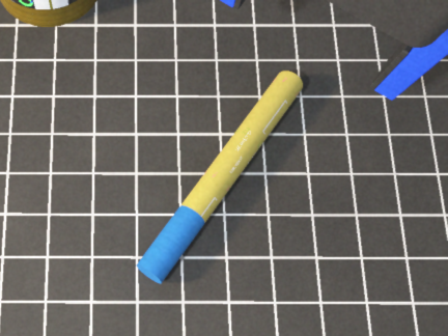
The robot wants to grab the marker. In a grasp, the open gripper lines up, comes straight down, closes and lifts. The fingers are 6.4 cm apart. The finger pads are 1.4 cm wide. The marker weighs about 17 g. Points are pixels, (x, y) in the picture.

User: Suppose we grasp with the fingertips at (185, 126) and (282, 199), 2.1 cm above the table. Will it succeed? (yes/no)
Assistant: no
